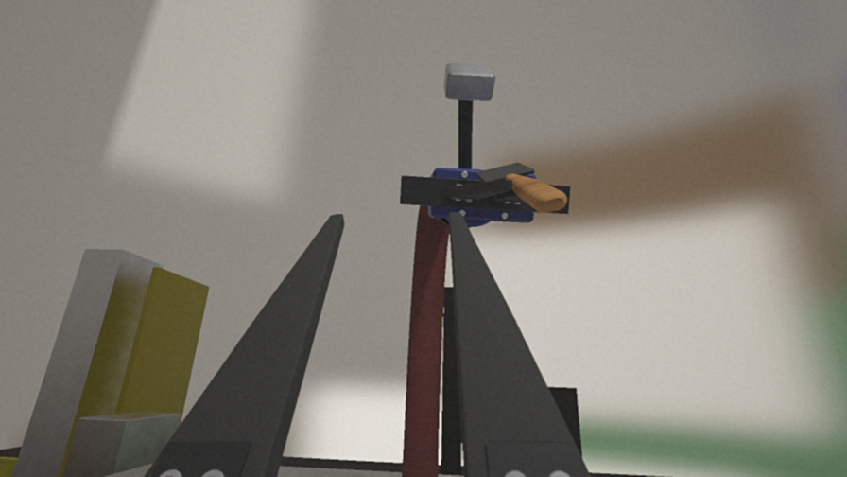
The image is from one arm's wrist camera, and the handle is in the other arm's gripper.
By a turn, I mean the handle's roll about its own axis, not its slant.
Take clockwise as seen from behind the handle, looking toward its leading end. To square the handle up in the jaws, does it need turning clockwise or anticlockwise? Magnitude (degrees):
anticlockwise, 17°
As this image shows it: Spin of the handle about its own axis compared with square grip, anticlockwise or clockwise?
anticlockwise
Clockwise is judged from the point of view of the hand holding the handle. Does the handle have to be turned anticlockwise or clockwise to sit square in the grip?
anticlockwise
